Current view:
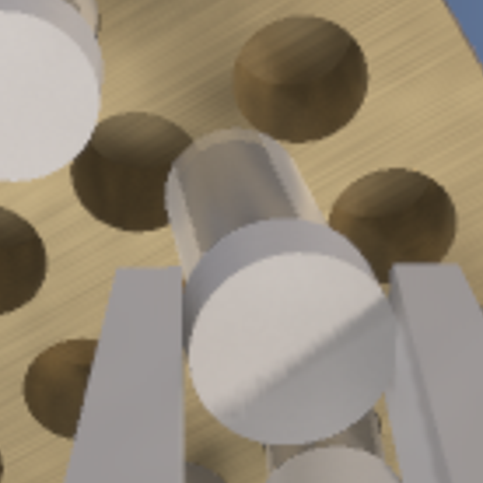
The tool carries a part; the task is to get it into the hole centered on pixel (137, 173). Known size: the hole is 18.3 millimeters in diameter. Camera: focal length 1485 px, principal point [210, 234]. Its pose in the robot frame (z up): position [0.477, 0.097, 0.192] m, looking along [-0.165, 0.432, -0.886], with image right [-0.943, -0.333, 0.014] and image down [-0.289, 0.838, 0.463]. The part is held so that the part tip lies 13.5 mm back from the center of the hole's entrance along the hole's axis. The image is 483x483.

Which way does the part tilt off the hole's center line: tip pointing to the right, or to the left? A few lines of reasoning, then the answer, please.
Tip at [232, 191]
30 mm back along its center line: [267, 281]
If it were straight, that would be at [239, 309]
The difference has a component of 27.1 px to the right
At about 9.07 px/mm, that's 27.1 / 9.07 = 3.0 mm
Its back end leans asin(3.0 / 30) = 6° that way, so its tip points to the left
Answer: left

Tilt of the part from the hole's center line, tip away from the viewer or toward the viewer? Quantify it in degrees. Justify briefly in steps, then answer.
Tip at [232, 191]
30 mm back along its center line: [267, 281]
If it were straight, that would be at [239, 309]
The difference has a component of 26.5 px toward the viewer
At about 7.88 px/mm, that's 26.5 / 7.88 = 3.4 mm
Its back end leans asin(3.4 / 30) = 7° that way, so its tip points away from the viewer
Answer: 7° away

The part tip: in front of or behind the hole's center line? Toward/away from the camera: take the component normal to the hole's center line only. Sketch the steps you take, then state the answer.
Tip at [232, 191], hole at [137, 173]
Gap along the axis ≈ 13.5 mm
Pushed straight in, it lands at [229, 148]
Its miss has a component of 25.9 px toward the viewer
Scale that way ≈ 6.64 px/mm
Offset = 25.9 / 6.64 = 3.9 mm
Answer: in front

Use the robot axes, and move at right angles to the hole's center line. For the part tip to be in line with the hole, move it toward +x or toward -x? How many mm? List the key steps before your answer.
Move to the right ≈ -12.7 mm, along [-0.95, -0.32, 0.00]
Move away from the viewer ≈ 3.9 mm, along [-0.32, 0.95, 0.00]
x: -12.7 × -0.95 + 3.9 × -0.32 = 10.8 mm
Answer: 10.8 mm +x

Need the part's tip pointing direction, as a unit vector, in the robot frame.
[0.06, 0.14, -0.99]

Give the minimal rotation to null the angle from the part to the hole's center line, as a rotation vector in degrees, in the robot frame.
[-8, 3, 0]

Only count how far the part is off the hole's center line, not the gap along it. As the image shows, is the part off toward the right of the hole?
Yes

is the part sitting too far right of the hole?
yes

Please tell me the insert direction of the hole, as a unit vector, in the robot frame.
[0.00, 0.00, -1.00]

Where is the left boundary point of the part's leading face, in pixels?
[171, 192]

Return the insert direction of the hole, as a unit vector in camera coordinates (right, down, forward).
[-0.01, -0.46, 0.89]

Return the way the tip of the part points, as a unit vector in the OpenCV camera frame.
[-0.11, -0.36, 0.93]
